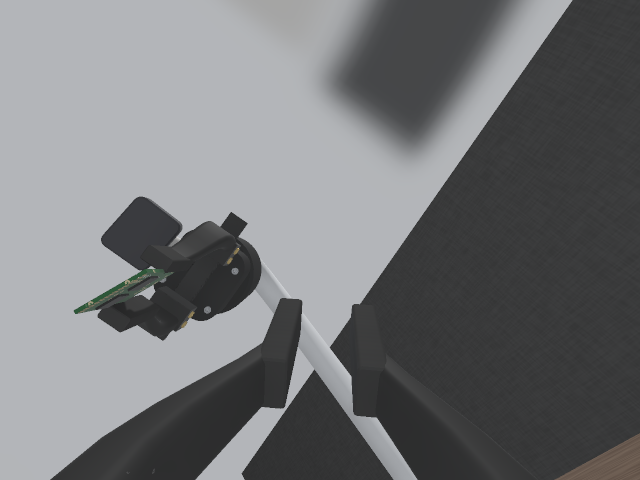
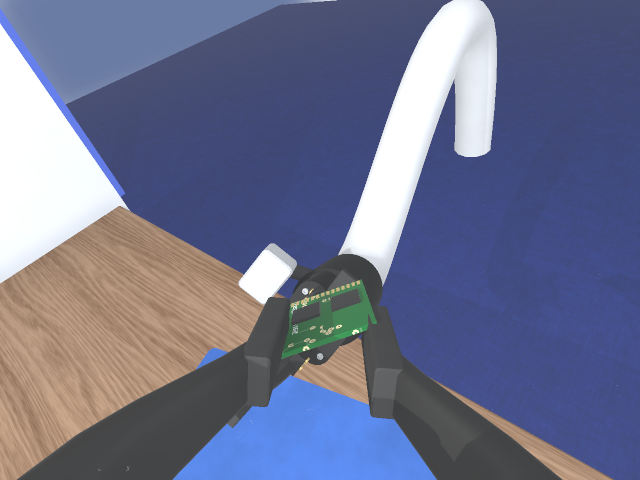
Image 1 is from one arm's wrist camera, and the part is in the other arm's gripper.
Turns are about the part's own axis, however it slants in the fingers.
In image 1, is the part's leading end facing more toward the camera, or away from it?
Toward
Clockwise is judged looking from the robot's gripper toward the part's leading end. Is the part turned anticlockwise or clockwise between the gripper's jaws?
Anticlockwise
